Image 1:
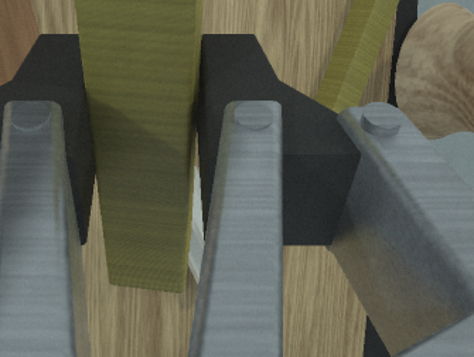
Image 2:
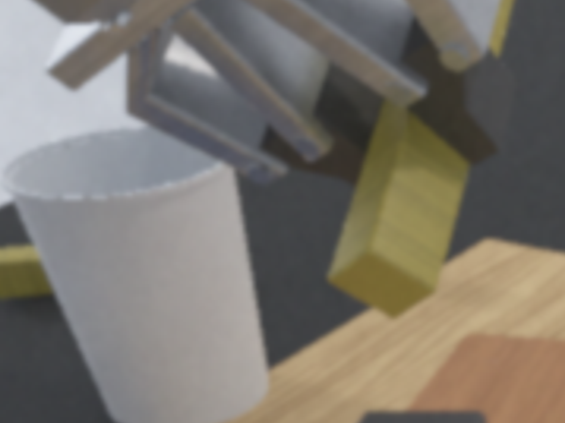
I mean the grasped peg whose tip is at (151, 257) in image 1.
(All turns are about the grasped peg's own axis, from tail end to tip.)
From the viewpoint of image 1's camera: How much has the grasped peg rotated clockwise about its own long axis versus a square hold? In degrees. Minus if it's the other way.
8

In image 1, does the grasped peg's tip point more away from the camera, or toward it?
Away

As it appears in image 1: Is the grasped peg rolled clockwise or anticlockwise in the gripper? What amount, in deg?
8° clockwise

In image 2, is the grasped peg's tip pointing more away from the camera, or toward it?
Toward
